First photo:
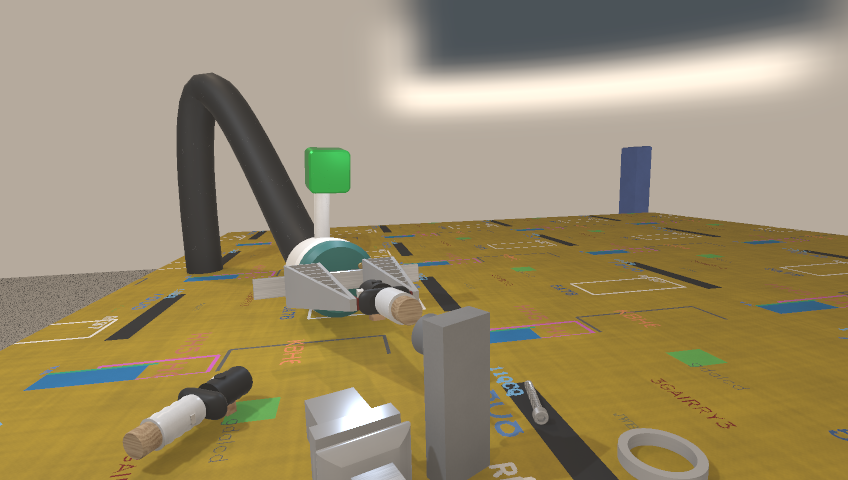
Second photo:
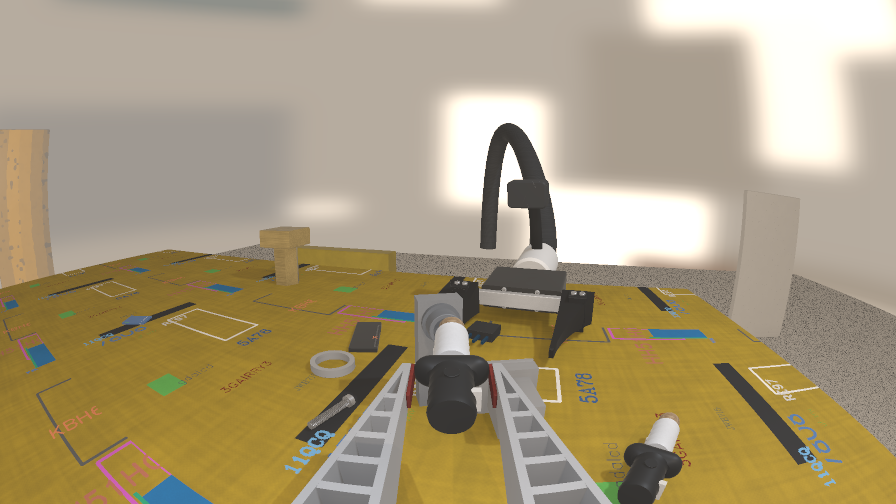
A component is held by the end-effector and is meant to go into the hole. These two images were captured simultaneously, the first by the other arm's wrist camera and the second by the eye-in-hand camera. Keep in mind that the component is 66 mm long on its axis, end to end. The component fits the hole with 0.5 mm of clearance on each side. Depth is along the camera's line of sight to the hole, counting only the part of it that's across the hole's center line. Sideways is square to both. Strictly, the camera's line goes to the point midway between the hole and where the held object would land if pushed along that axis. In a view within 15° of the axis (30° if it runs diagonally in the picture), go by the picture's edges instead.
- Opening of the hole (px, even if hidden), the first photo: [427, 333]
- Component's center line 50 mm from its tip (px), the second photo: [451, 389]
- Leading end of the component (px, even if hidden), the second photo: [451, 327]
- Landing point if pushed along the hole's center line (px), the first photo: [428, 318]
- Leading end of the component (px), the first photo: [410, 312]
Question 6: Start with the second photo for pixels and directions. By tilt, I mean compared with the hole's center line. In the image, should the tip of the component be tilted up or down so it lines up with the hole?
down
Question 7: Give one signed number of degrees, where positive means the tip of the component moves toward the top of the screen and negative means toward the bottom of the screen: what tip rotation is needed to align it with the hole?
-5.9
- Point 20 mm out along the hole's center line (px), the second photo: [456, 345]
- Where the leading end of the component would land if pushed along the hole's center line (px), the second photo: [445, 318]
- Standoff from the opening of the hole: 1.3 cm
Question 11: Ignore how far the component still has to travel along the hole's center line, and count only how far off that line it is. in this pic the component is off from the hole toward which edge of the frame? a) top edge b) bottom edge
a
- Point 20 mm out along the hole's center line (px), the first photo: [401, 322]
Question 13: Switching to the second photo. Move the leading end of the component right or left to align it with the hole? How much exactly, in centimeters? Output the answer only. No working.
0.0 cm
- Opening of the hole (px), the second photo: [446, 330]
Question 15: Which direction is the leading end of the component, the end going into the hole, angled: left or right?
right
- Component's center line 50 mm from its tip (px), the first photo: [378, 297]
